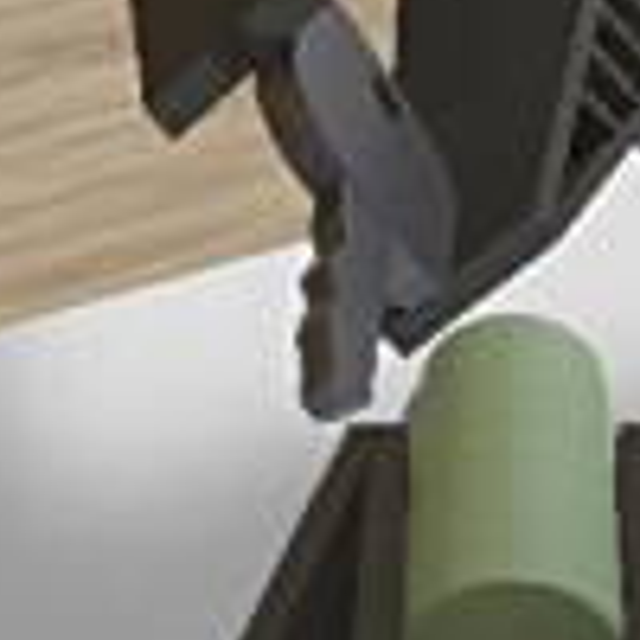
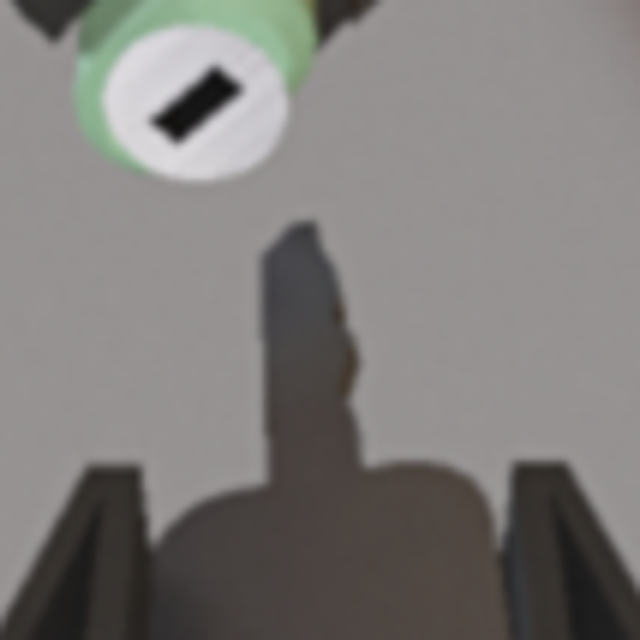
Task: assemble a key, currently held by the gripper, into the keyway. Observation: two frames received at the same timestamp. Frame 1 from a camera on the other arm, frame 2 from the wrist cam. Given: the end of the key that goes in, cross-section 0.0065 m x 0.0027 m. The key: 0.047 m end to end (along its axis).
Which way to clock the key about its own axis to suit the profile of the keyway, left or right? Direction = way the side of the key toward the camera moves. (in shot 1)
Right

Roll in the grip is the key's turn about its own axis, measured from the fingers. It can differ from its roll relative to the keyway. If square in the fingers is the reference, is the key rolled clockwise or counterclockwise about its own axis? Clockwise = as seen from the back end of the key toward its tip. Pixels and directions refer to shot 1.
Counterclockwise

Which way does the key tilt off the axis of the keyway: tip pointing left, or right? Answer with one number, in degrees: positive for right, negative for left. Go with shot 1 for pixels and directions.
0

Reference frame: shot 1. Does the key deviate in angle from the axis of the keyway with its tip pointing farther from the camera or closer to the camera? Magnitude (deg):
0 degrees

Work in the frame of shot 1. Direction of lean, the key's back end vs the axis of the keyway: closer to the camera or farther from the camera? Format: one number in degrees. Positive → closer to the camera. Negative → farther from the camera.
0

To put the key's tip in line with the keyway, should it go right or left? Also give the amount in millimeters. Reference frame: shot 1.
Right, 11 mm

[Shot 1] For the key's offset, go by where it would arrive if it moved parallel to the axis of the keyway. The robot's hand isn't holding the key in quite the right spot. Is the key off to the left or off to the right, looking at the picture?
It's off to the left.

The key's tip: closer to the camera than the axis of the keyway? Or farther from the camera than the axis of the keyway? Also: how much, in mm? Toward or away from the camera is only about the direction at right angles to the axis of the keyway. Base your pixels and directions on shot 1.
Farther, 1 mm

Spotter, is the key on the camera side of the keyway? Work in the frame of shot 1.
No

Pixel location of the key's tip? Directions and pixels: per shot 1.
(323,404)

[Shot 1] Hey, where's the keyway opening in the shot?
(500,434)

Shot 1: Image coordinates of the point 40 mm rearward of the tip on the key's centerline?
(365,121)

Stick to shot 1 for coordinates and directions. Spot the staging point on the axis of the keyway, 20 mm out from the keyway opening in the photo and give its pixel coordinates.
(502,271)

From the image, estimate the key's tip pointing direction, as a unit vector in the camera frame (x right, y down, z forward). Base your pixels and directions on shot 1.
[-0.01, 0.65, -0.76]

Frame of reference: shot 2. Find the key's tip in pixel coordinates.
(306,236)

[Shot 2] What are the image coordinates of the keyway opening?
(196,105)

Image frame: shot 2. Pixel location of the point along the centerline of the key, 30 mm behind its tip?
(324,557)

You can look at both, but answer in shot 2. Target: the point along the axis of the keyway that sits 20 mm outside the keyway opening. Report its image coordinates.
(197,307)

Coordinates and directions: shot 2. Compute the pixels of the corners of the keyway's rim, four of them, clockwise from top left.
(146,121), (216,62), (247,89), (177,147)

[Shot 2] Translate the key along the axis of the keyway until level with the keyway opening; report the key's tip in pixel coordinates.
(304,201)

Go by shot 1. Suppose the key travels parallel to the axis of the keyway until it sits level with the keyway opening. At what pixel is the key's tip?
(319,437)
